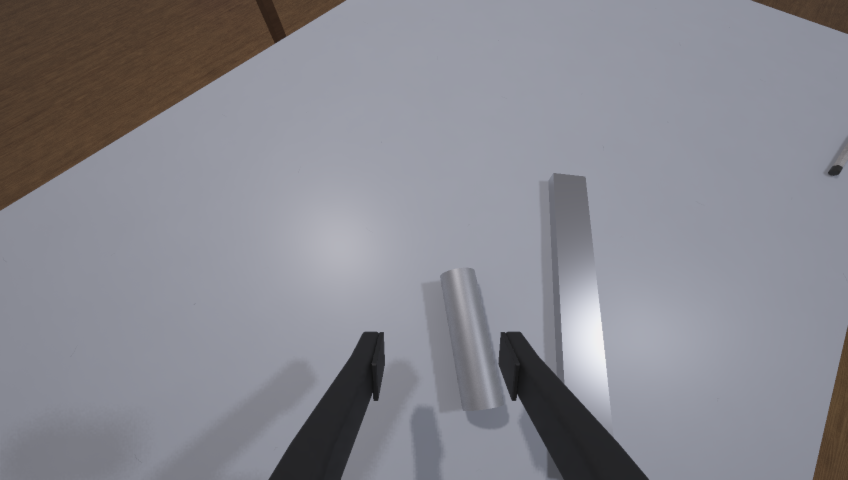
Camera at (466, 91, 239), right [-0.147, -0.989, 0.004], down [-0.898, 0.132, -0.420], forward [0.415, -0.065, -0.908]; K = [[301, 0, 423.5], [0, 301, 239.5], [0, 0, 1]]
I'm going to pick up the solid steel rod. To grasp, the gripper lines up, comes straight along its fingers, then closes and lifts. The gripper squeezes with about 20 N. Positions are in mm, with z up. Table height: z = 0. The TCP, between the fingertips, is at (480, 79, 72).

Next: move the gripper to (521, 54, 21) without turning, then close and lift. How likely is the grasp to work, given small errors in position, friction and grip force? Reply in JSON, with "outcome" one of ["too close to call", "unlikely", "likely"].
{"outcome": "too close to call"}
